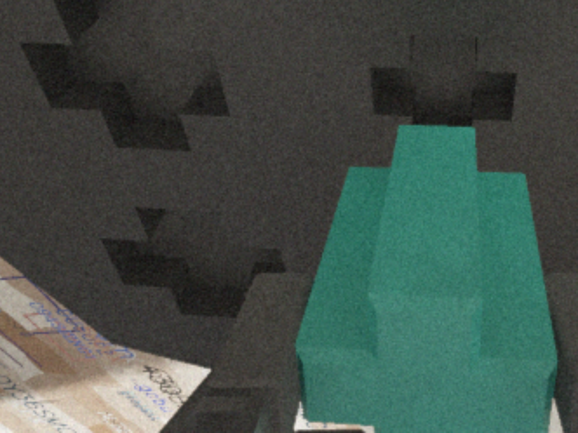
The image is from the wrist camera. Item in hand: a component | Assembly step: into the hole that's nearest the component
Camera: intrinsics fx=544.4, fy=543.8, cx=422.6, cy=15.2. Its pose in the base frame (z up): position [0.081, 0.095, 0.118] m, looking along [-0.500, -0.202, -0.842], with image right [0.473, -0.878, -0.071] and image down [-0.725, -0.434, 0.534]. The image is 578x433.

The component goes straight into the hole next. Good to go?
No. Tilt the component's rear end 11° to the far side, pivoting on its leading end. Then push it straight in.
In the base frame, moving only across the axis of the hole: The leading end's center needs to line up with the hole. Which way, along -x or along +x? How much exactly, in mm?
0.0 mm
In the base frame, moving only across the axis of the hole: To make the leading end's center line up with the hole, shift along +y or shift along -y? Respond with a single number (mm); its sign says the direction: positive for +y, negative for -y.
0.1
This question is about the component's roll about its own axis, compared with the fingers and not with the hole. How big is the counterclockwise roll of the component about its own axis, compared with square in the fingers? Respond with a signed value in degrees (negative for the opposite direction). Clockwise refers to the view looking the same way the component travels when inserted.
0
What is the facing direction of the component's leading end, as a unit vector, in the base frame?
[-0.18, -0.09, -0.98]
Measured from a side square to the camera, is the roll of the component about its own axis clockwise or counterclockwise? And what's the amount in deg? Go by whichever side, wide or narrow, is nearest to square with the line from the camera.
2° counterclockwise
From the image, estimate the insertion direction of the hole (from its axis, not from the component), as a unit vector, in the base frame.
[0.00, 0.00, -1.00]
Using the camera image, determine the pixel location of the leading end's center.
(436, 195)
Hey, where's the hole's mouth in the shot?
(442, 94)
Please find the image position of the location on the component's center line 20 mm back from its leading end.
(430, 283)
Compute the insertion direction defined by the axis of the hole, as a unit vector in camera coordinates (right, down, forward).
[0.07, -0.53, 0.84]
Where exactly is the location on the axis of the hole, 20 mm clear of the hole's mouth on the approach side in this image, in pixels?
(438, 160)
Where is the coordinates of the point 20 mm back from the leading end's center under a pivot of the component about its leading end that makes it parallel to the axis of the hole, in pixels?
(429, 300)
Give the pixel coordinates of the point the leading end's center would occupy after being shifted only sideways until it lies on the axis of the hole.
(436, 195)
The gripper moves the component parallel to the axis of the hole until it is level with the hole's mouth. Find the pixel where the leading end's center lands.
(442, 94)
